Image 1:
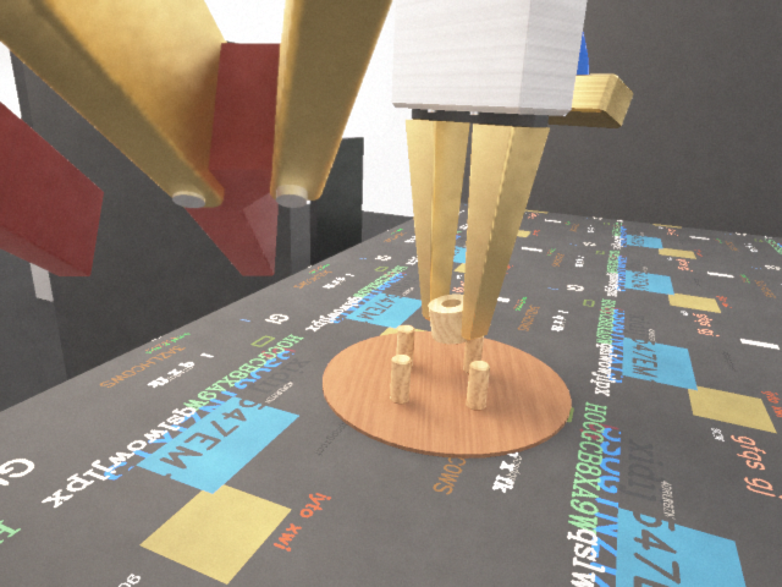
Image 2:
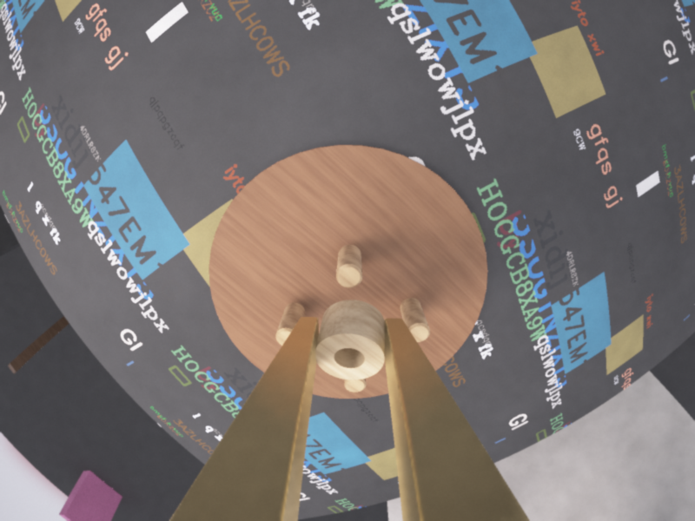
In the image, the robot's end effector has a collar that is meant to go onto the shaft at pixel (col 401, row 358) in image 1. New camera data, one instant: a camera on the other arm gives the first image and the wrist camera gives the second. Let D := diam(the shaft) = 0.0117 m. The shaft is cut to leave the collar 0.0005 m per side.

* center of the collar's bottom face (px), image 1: (454, 333)
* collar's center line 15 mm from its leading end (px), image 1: (452, 312)
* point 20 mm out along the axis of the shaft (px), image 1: (403, 326)
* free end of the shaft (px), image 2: (355, 385)
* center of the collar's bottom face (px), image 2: (353, 323)
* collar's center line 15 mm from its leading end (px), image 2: (350, 347)
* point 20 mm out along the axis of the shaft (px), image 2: (355, 412)
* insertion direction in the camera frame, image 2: [0.00, -0.36, 0.93]
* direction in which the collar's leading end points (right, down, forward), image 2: [0.08, -0.51, 0.85]
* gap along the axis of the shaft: 5.0 mm
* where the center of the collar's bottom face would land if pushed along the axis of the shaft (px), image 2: (353, 318)
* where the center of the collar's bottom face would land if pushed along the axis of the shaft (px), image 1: (454, 341)
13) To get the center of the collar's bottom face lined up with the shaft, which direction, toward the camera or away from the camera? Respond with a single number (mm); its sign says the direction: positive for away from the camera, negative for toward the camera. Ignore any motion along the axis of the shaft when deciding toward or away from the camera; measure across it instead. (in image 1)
-30.5
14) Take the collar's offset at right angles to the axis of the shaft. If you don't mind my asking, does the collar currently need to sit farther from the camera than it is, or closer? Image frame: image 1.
closer
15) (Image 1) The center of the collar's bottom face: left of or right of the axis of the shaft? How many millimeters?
31.1 mm right
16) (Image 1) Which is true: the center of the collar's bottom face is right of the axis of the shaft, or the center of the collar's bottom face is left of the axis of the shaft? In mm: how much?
31.1 mm right
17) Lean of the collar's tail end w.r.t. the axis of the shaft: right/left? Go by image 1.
left
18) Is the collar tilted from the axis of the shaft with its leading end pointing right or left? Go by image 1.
right
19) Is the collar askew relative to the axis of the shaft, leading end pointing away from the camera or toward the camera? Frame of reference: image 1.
away
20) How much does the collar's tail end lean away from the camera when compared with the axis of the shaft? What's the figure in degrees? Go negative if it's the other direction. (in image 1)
-3
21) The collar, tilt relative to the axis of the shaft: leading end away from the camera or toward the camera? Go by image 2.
toward
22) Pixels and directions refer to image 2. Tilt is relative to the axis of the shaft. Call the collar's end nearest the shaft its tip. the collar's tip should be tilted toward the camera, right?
no
